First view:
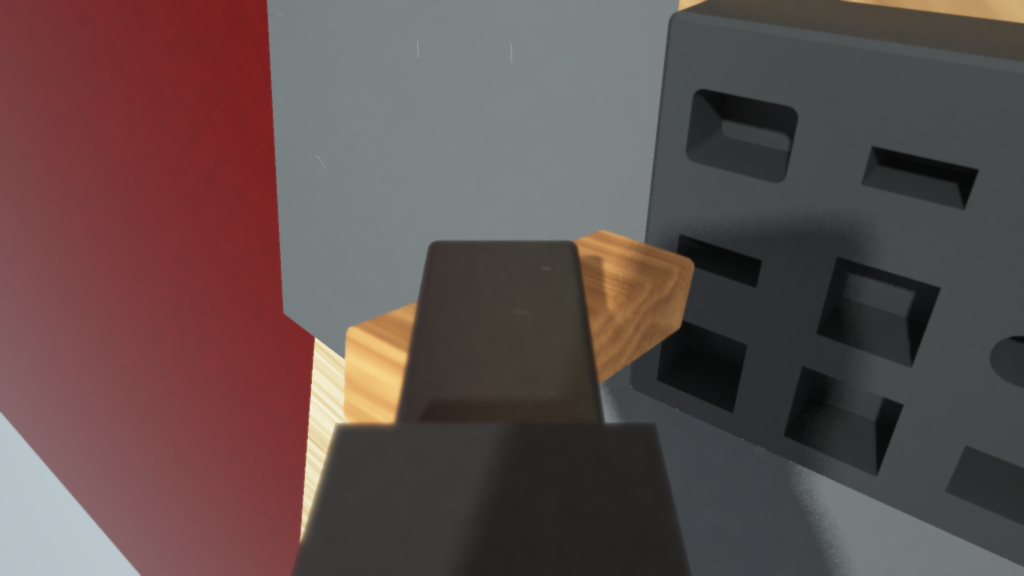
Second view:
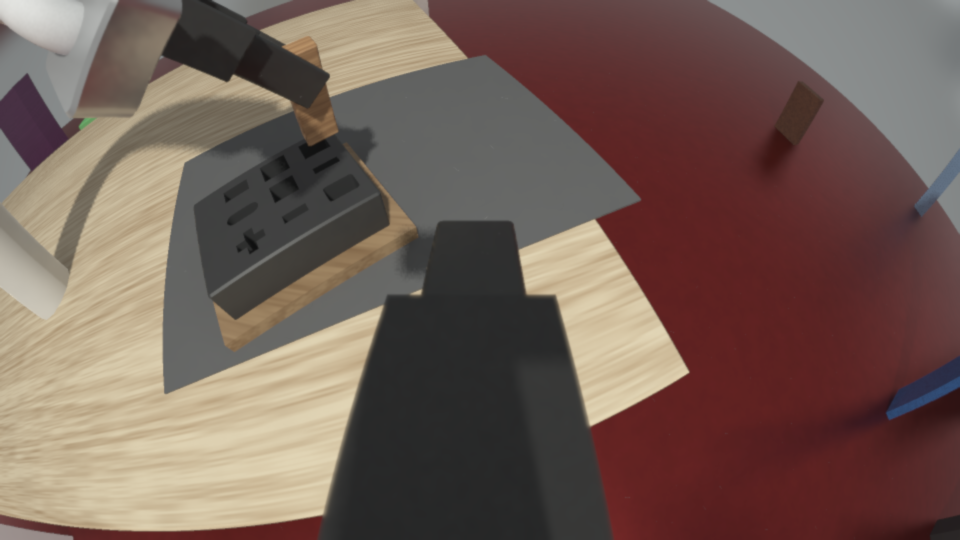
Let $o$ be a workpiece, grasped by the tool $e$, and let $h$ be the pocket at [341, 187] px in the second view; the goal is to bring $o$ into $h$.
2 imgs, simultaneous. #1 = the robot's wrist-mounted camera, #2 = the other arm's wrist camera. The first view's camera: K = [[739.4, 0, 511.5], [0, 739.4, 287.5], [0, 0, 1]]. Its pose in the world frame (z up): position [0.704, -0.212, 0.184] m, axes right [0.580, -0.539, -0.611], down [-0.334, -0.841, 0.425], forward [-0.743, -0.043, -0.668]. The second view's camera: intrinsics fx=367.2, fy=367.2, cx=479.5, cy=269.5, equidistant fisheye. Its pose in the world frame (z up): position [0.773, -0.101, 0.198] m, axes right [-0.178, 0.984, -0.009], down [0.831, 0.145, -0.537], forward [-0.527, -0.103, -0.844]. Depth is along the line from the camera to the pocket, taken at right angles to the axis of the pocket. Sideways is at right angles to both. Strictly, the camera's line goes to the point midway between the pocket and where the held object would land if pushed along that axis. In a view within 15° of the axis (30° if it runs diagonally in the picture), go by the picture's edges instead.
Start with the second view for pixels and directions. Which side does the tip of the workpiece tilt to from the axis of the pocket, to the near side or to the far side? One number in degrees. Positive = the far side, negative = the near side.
11

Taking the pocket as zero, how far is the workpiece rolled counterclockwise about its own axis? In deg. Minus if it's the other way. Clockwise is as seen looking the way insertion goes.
0

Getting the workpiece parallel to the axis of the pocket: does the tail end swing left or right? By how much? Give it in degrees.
left, 1°

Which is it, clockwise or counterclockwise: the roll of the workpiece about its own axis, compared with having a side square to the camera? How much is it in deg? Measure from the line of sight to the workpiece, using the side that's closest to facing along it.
counterclockwise, 9°

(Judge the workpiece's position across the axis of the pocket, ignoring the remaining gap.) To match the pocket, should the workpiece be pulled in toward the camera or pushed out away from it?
Pulled in

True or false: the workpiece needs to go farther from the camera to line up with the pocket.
False
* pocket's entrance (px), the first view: (738, 135)
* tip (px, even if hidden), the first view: (638, 278)
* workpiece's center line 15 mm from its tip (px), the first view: (598, 299)
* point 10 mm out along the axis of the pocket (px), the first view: (717, 150)
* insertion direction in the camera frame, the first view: [0.61, -0.43, 0.67]
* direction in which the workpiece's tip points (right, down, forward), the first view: [0.60, -0.25, 0.76]
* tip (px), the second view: (320, 132)
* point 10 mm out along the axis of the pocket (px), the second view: (336, 176)
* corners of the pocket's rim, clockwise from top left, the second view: (321, 188), (351, 173), (360, 185), (330, 202)
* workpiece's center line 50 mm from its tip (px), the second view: (300, 68)
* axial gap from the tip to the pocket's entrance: 32.1 mm
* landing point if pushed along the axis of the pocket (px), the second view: (334, 170)
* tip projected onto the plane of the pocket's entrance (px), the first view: (711, 217)

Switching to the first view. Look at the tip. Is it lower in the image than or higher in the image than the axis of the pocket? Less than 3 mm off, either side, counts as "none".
lower
